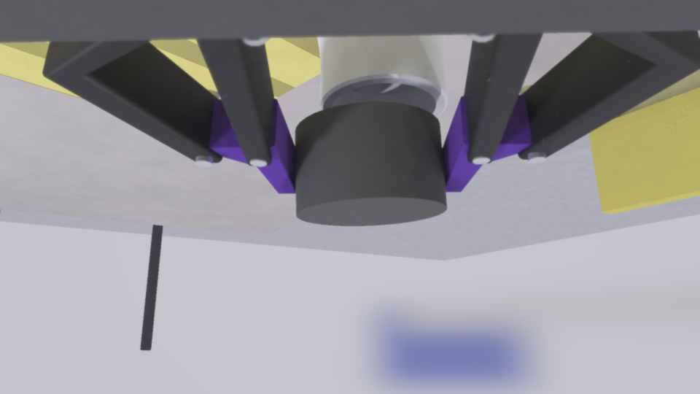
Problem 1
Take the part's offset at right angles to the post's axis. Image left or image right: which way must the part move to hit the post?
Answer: Image right

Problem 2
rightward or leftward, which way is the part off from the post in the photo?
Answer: leftward

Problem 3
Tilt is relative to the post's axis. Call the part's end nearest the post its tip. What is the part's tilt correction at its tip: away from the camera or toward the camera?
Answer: The tip needs 3° away from the camera.

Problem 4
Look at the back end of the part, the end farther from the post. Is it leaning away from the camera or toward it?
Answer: Away

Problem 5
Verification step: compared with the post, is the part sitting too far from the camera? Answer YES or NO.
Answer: NO

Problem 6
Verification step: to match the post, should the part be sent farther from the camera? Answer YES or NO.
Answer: YES

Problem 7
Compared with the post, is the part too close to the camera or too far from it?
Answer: Too close
